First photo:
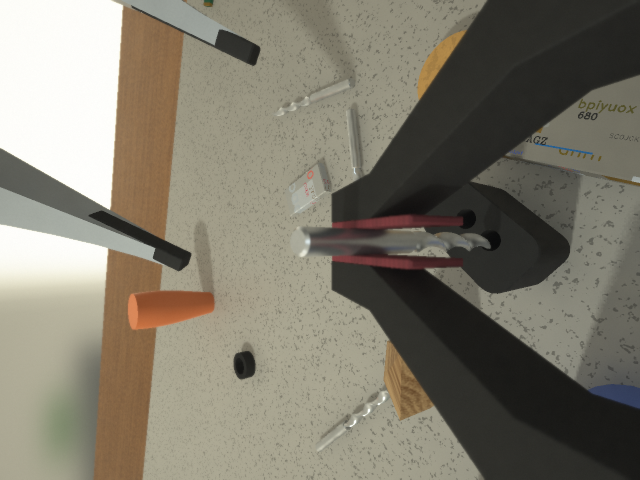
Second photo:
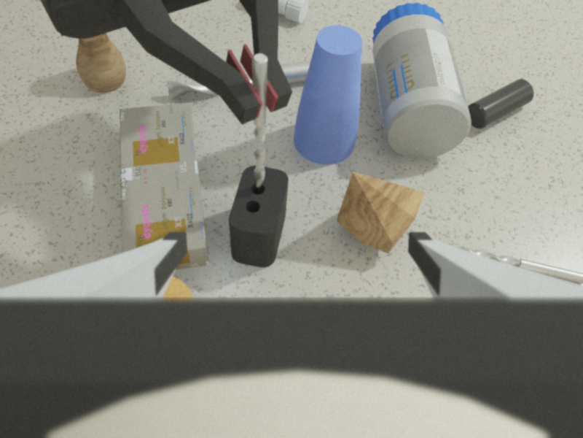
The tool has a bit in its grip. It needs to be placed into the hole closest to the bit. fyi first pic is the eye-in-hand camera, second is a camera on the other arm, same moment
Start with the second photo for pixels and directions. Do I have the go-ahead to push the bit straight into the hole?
Yes. It's lined up and straight, so slide it straight in.
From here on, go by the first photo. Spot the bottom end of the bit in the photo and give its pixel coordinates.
[484, 242]
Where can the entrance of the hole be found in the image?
[489, 240]
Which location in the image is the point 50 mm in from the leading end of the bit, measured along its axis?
[390, 241]
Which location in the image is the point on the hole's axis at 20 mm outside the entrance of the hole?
[460, 240]
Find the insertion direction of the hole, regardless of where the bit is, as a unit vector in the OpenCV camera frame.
[0.75, 0.00, 0.66]
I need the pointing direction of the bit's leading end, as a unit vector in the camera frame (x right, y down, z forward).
[0.75, 0.00, 0.66]
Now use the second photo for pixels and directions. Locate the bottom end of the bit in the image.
[258, 183]
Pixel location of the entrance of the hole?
[257, 188]
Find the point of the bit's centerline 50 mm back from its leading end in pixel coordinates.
[259, 110]
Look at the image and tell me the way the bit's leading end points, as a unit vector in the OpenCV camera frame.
[-0.06, 0.57, 0.82]
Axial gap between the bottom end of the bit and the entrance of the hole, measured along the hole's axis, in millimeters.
4.3 mm
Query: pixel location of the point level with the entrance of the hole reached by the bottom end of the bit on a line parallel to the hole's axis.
[258, 188]
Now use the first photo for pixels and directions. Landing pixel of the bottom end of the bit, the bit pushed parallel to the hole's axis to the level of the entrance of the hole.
[489, 242]
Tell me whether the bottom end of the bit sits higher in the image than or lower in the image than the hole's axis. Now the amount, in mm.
lower, 0.6 mm
